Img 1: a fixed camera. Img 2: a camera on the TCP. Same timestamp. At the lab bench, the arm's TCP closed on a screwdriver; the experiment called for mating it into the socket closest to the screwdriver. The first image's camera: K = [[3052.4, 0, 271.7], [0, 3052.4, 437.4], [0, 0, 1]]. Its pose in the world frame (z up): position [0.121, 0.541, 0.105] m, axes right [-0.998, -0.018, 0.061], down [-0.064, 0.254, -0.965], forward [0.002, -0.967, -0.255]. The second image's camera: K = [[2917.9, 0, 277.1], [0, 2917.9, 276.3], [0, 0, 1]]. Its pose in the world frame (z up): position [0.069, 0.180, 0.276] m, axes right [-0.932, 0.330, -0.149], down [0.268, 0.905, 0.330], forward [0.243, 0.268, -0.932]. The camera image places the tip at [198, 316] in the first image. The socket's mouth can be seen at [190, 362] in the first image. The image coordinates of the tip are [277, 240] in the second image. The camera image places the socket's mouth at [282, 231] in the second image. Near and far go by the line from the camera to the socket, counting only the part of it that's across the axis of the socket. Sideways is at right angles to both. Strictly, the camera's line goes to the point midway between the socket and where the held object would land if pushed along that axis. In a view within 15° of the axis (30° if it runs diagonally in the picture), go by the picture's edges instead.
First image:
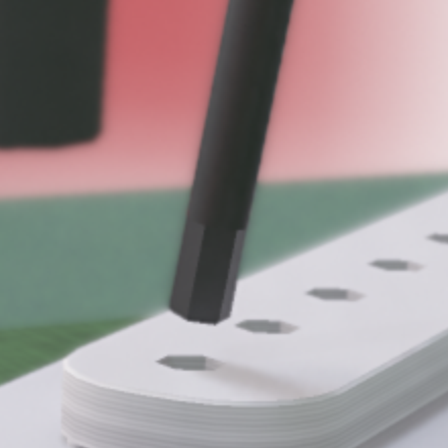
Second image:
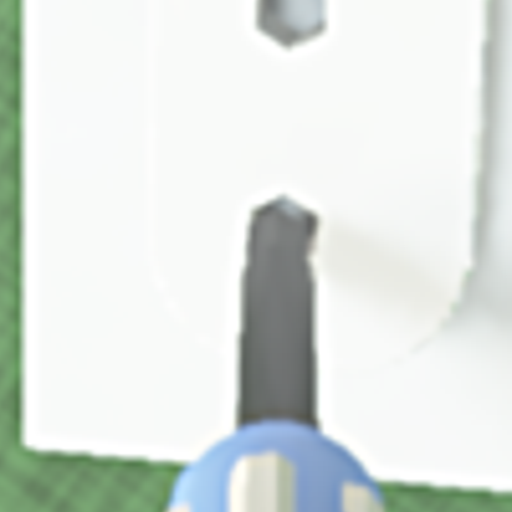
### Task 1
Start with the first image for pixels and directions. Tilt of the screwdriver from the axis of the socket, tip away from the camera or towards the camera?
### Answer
away
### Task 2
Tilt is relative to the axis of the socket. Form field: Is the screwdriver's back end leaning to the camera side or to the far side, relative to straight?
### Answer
The back end leans 4° to the camera side.
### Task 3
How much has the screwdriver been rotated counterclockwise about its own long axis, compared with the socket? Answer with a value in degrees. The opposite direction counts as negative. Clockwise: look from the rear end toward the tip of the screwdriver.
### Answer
2
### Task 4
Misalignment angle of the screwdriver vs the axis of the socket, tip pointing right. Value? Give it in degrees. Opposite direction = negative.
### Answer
-8
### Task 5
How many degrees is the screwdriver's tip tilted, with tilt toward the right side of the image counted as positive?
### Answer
-8°
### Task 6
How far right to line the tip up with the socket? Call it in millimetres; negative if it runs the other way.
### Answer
-0.5
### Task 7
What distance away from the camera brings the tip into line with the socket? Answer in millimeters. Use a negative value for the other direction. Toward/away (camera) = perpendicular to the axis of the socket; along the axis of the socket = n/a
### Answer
-0.6
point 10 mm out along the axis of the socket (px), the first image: [196, 264]
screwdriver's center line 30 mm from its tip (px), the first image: [256, 22]
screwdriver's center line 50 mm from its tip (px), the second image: [277, 474]
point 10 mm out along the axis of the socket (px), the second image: [265, 268]
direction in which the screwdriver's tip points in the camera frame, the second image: [0.00, -0.34, 0.94]
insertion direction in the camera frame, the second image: [0.15, -0.33, 0.93]
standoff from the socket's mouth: 4.7 mm
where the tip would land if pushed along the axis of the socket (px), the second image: [285, 223]
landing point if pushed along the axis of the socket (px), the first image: [195, 361]
